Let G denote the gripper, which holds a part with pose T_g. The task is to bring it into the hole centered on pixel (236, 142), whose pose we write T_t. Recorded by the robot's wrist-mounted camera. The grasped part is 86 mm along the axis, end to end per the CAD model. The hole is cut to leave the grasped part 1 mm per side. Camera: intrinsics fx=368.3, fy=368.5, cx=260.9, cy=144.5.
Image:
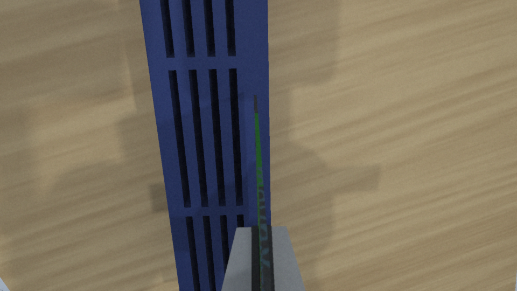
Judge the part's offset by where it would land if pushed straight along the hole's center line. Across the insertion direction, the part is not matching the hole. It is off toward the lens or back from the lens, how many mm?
Back from the lens, 5.8 mm.
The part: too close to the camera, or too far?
Too far
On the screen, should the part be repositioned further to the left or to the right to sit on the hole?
It should be repositioned further to the left.
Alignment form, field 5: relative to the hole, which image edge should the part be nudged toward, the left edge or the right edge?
Left edge
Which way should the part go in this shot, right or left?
It should go left.
